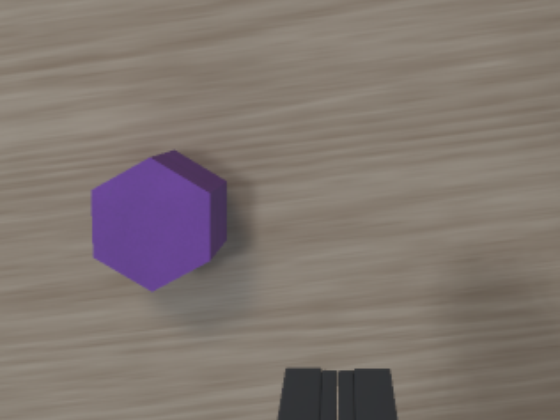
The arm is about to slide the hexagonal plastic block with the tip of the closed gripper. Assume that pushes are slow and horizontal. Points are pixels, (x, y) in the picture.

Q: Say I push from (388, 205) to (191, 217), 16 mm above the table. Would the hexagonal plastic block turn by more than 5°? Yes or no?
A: No
